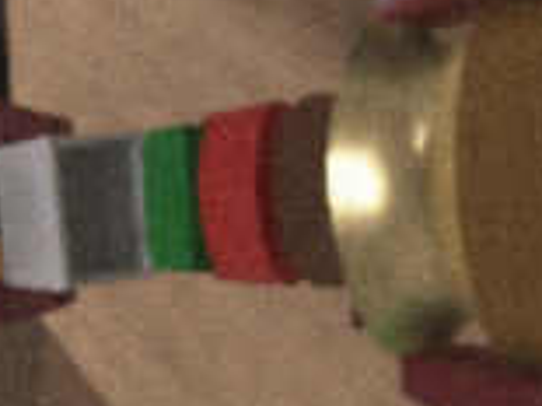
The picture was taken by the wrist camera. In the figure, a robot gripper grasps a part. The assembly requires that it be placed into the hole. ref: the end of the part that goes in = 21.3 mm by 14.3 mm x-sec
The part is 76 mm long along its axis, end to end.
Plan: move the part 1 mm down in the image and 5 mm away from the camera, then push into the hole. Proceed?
No. That move goes the wrong way. Tilt the part's rear end 4 degrees away from the camera, pivoting on its leading end. Twist it 3 degrees counterclockwise, as seen from its rear end. Shift the part 1 mm down in the image and 5 mm towards the camera. Then guide it straight in.
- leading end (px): (169, 199)
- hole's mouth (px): (105, 208)
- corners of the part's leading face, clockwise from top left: (140, 156), (192, 154), (197, 242), (146, 246)
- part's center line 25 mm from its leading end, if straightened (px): (266, 193)
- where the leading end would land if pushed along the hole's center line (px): (131, 202)
